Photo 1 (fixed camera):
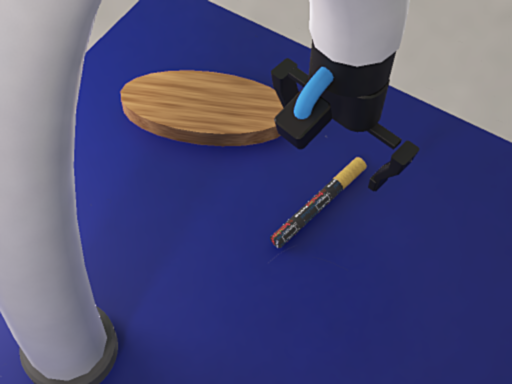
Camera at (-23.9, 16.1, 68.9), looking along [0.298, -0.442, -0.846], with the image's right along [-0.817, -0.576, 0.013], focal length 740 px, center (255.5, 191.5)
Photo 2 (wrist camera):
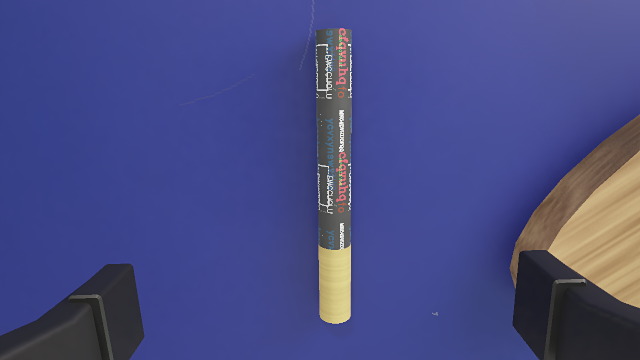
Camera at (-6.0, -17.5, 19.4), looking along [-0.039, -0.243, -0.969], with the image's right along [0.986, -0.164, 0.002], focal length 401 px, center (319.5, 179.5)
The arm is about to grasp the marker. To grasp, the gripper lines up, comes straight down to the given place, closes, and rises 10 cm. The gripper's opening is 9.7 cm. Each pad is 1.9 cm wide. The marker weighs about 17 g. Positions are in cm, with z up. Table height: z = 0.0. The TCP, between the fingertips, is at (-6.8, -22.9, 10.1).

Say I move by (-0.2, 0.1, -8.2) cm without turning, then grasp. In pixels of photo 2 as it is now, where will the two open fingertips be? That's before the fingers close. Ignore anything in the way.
(213, 202) and (425, 195)

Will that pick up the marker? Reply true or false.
false
